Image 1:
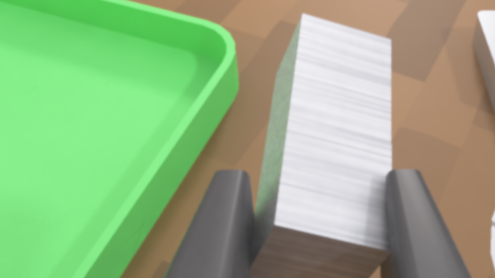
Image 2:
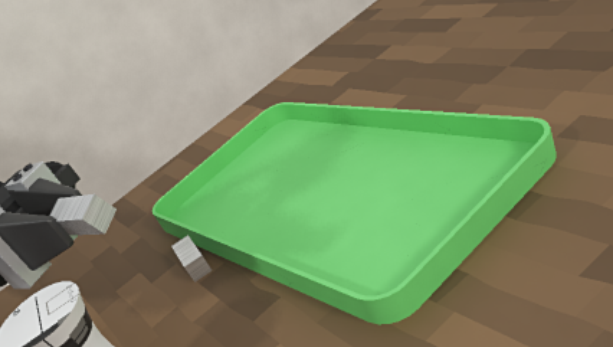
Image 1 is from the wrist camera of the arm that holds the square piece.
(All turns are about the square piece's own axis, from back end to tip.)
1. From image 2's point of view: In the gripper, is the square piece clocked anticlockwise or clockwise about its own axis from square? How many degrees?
18° anticlockwise
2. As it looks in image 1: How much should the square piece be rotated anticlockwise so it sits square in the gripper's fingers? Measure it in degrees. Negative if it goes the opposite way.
18
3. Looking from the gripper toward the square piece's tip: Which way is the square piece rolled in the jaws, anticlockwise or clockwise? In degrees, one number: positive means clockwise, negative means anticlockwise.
18
